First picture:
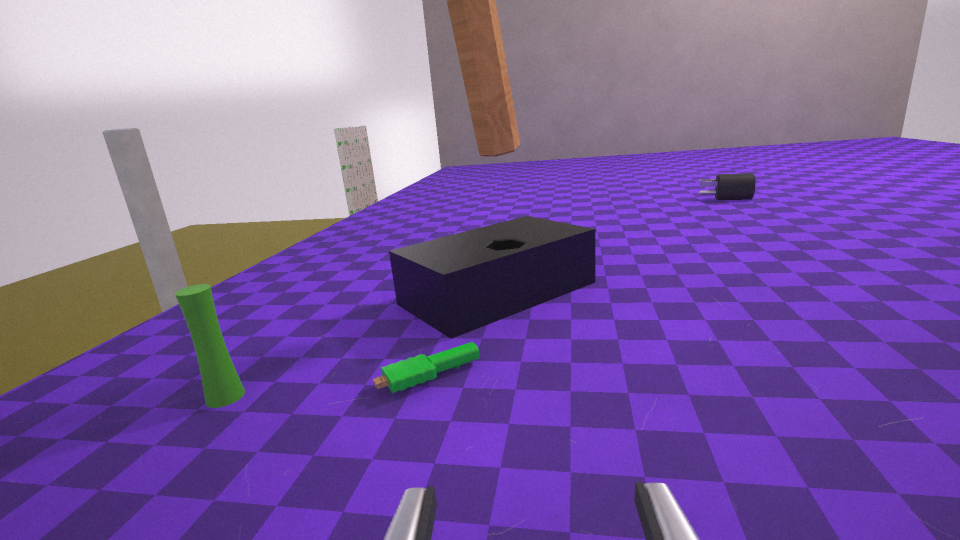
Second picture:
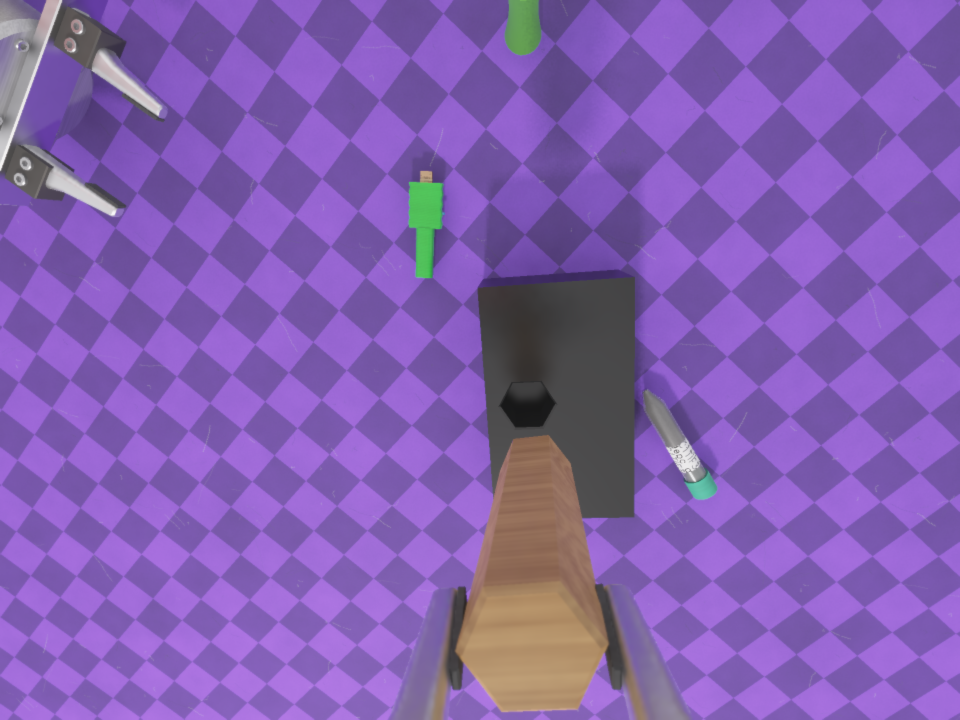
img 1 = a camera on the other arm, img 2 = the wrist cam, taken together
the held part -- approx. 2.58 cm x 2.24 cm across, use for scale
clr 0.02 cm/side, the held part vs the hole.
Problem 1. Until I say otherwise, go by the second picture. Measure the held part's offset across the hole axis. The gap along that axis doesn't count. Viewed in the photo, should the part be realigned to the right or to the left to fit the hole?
Left
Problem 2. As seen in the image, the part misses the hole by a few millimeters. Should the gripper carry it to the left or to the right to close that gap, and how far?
To the left, 2 mm
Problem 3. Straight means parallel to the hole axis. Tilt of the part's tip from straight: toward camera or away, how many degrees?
Away, 10°
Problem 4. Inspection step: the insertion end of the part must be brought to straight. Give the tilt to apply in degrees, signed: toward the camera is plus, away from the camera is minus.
10°
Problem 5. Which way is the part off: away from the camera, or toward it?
away
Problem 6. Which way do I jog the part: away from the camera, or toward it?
toward
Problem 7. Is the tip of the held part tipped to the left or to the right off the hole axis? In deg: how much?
Right, 2°
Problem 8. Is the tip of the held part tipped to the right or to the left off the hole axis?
Right
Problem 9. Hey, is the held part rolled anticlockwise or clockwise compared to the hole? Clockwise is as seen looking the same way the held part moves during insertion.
Anticlockwise
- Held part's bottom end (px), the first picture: [500, 151]
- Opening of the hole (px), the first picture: [505, 244]
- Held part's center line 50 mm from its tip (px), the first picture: [483, 62]
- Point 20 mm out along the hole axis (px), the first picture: [503, 213]
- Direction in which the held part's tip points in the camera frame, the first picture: [0.21, 0.88, 0.43]
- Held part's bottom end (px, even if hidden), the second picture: [535, 465]
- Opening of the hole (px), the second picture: [527, 405]
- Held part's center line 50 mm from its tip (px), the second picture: [533, 520]
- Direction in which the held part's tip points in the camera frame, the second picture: [0.13, -0.08, 0.99]
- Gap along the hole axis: 57 mm
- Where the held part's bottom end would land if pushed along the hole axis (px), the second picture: [531, 410]
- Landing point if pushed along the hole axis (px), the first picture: [506, 242]
